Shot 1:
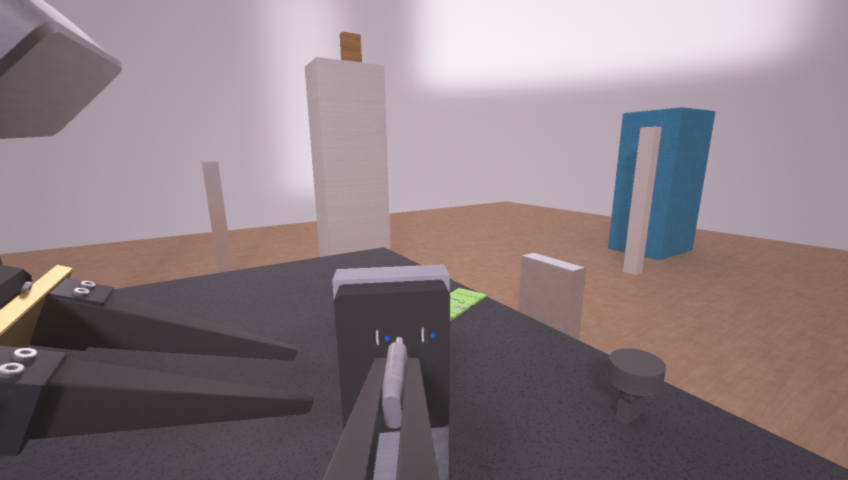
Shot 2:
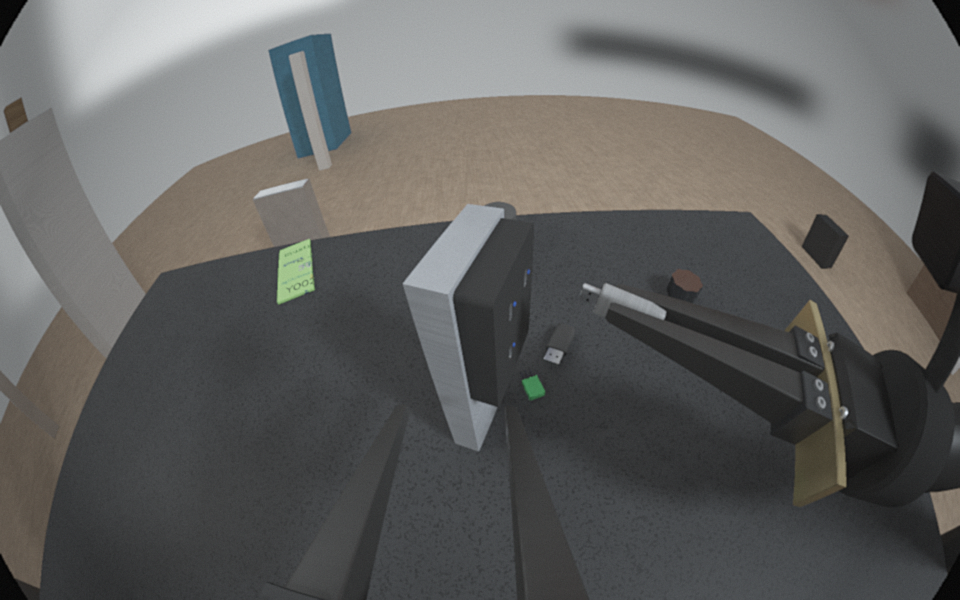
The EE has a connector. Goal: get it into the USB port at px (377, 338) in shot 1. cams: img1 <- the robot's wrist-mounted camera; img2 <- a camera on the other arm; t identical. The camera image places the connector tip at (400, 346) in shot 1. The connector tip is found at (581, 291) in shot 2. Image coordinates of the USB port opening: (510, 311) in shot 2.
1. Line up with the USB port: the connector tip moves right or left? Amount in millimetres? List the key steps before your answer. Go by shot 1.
Tip at (400, 346), USB port at (377, 338)
Gap along the axis ≈ 25.0 mm
Pushed straight in, it lands at (397, 317)
Its miss has a component of 20.8 px right
Scale that way ≈ 2.24 px/mm
Offset = 20.8 / 2.24 = 9.3 mm
=> Left, 9.3 mm
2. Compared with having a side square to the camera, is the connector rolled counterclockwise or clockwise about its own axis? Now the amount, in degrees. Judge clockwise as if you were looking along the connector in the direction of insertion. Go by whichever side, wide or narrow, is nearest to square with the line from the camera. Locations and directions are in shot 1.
Counterclockwise, 11°
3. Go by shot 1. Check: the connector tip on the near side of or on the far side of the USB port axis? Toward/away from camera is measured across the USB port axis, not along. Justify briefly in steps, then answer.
Shot 1: tip at (400, 346), USB port at (377, 338)
Shot 2: tip at (581, 291), USB port at (510, 311)
Let g be the gap along the axis, d the offset away from shot 1's camera, and s the offset to the right in shot 1
s ≈ 9.3 mm
In shot 1 it looks 2.8 mm out along the axis: 0.48 g + 0.88 d - 0.05 s = 2.8
In shot 2 it looks 24.2 mm out along the axis: 0.98 g + 0.15 d + 0.14 s = 24.2
Solving: g = 24.9 mm, d = -9.9 mm
=> Near side
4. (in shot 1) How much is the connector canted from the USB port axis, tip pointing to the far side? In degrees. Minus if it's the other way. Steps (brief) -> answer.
Tip at (400, 346)
30 mm back along its center line: (393, 406)
If it were straight, that would be at (405, 397)
The difference has a component of 9.3 px to the far side
At about 2.88 px/mm, that's 9.3 / 2.88 = 3.2 mm
Its tail end leans asin(3.2 / 30) = 6° that way, so its tip points to the near side
=> -6
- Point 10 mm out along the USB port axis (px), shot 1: (377, 350)
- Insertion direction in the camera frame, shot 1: [-0.11, -0.23, 0.97]
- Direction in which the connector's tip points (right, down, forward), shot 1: [0.01, -0.34, 0.94]
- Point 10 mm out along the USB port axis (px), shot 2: (535, 317)
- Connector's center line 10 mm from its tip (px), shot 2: (605, 301)
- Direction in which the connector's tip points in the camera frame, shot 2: [-0.88, -0.37, 0.30]
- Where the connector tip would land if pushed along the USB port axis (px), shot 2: (518, 277)
